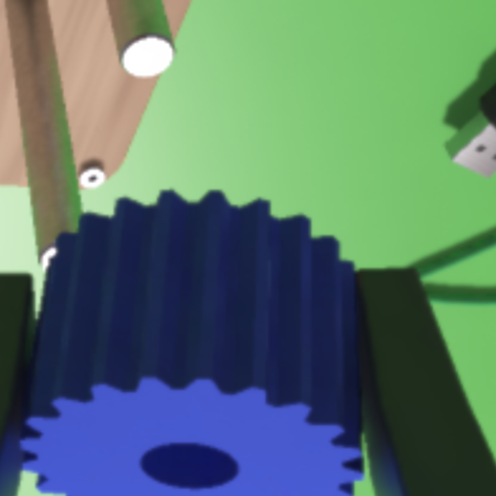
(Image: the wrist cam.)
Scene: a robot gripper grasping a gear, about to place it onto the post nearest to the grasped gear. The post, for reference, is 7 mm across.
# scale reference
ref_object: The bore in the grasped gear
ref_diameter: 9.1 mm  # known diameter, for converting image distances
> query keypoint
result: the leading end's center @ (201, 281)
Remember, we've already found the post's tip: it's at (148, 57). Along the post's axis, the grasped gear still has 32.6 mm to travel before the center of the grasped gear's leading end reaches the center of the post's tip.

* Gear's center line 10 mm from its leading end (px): (195, 376)
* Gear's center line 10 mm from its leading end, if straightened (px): (223, 368)

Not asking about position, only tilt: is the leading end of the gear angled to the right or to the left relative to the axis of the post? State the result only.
Right

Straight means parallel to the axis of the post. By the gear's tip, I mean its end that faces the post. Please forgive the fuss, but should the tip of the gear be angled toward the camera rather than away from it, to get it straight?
No
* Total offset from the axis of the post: 0.4 mm
